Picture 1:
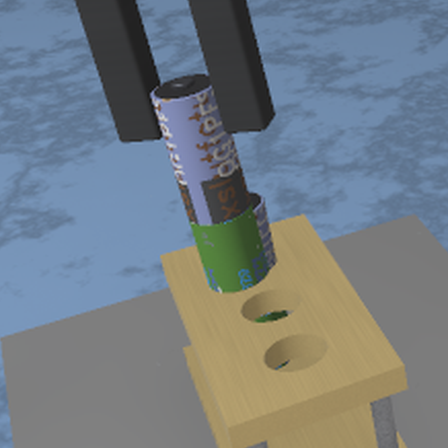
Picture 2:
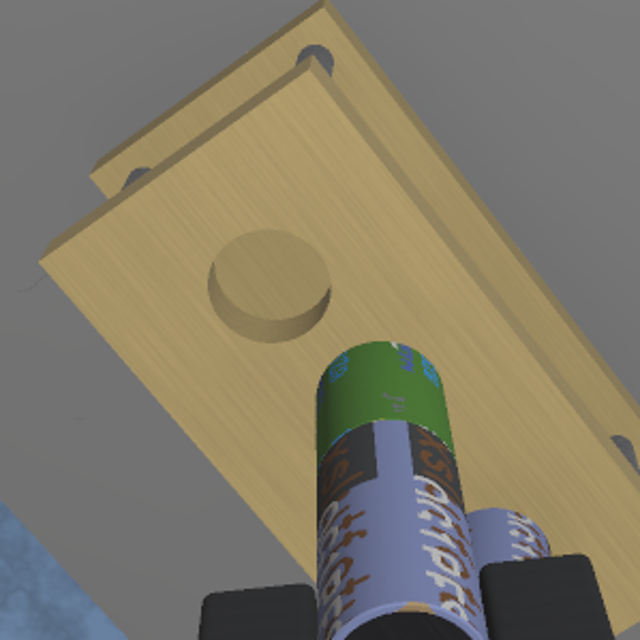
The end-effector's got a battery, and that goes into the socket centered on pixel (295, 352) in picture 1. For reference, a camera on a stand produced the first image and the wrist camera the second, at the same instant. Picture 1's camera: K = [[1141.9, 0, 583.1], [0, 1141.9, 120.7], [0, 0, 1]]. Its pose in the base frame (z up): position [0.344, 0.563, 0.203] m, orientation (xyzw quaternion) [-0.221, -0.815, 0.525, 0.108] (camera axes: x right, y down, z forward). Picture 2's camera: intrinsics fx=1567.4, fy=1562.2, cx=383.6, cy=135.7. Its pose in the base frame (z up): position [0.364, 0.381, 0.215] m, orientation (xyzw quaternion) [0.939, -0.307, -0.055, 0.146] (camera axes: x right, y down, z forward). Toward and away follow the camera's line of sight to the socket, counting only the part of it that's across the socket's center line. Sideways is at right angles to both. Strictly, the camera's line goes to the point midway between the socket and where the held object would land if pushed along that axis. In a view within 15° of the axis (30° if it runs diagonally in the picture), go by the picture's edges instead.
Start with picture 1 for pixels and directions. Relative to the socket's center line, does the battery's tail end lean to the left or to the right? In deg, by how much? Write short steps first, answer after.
Tip at (239, 277)
50 mm back along its center line: (183, 86)
If it were straight, that would be at (197, 84)
The difference has a component of 13.6 px to the left
At about 4.79 px/mm, that's 13.6 / 4.79 = 2.8 mm
Its tail end leans asin(2.8 / 50) = 3° that way, so its tip points to the right
Answer: 3 degrees left
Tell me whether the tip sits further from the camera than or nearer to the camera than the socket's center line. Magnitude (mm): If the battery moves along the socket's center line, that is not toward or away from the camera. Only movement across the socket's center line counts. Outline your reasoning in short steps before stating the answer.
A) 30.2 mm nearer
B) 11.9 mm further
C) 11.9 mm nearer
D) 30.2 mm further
Picture 1: tip at (239, 277), socket at (295, 352)
Picture 2: tip at (380, 398), socket at (269, 286)
Let g be the gap along the axis, d the offset away from picture 1's camera, and s the offset to the right in picture 1
s ≈ -9.0 mm
In picture 1 it looks 20.4 mm out along the axis: 0.82 g + 0.57 d + 0.01 s = 20.4
In picture 2 it looks 14.6 mm across the axis (right is positive): 0.65 d - 0.76 s = 14.6
Solving: g = 16.7 mm, d = 11.9 mm
Answer: B
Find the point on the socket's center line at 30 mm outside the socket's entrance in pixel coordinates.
(274, 244)
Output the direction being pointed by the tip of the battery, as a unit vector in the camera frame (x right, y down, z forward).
[0.12, 0.90, 0.42]
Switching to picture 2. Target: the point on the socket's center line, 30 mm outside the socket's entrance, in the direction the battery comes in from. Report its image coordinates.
(244, 403)
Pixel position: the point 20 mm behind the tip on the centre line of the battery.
(388, 490)
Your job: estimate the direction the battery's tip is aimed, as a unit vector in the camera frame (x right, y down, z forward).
[-0.05, -0.30, 0.95]
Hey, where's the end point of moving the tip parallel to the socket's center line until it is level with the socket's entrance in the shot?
(382, 333)
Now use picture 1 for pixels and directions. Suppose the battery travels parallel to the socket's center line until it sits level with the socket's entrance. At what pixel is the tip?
(252, 334)
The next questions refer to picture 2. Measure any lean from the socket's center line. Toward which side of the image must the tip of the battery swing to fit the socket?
Right
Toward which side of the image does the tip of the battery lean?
Left
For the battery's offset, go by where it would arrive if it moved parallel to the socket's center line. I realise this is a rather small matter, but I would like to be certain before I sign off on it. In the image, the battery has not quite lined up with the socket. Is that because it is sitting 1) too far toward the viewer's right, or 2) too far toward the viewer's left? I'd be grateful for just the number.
1
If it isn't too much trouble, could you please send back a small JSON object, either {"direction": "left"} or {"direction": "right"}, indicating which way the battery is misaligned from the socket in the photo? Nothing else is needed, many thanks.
{"direction": "right"}
